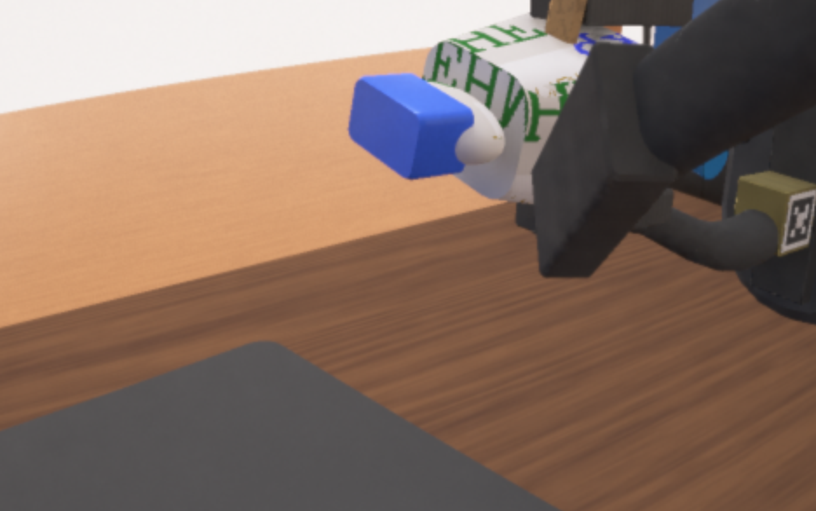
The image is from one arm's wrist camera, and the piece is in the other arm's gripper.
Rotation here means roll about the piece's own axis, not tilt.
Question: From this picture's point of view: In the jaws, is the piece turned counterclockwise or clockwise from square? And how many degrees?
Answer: 12° clockwise
